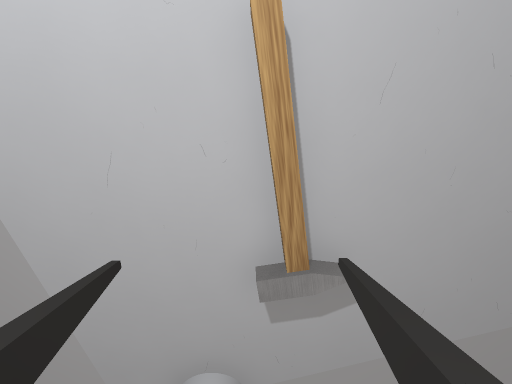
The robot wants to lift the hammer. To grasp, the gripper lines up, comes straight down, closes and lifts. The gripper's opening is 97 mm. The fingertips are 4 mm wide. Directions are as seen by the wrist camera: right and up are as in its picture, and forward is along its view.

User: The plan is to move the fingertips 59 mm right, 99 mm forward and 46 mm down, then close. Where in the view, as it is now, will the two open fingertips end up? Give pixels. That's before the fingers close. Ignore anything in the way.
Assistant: (254, 280) and (364, 279)

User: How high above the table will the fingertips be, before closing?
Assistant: 37 mm

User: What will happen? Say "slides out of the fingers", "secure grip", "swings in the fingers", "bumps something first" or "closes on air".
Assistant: closes on air

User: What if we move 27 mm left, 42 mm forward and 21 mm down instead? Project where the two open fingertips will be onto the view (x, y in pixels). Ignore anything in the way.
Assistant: (116, 276) and (271, 274)

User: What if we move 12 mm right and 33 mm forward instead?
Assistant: (173, 246) and (337, 244)

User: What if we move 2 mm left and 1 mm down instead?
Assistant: (115, 266) and (333, 264)

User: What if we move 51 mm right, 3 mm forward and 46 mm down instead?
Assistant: (235, 362) and (446, 359)
